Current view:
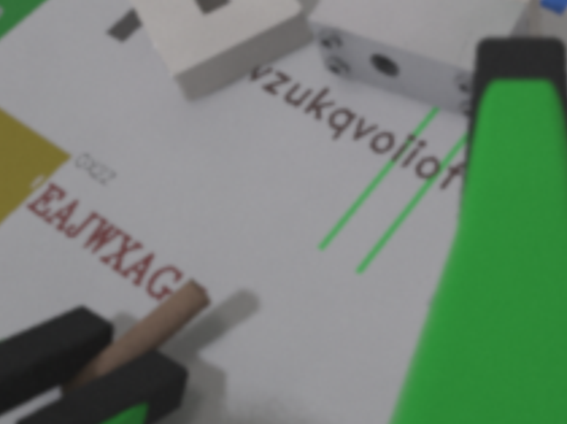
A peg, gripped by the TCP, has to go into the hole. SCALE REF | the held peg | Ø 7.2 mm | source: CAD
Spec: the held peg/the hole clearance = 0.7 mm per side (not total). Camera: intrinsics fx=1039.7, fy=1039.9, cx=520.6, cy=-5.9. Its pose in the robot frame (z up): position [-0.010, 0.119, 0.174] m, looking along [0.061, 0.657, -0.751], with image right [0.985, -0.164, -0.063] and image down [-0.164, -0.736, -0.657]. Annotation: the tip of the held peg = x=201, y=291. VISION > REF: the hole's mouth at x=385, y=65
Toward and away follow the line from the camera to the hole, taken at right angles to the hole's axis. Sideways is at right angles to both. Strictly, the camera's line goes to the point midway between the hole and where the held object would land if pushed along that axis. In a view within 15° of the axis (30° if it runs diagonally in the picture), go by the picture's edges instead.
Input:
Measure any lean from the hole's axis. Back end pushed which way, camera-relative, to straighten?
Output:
Toward the camera.
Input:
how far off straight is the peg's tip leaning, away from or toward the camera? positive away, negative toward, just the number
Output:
-23°
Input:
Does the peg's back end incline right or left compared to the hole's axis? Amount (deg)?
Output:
18° left
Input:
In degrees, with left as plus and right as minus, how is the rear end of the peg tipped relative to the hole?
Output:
+18°
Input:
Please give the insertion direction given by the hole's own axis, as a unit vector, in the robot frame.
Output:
[0.55, 0.84, 0.00]
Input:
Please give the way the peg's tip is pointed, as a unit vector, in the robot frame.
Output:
[0.85, 0.49, 0.19]
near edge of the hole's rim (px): x=389, y=58
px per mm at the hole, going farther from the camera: 1.9
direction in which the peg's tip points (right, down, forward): [0.75, -0.62, 0.23]
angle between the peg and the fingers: 56°
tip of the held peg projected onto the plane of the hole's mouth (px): x=356, y=56
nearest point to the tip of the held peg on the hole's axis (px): x=232, y=304
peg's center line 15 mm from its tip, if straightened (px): x=159, y=353
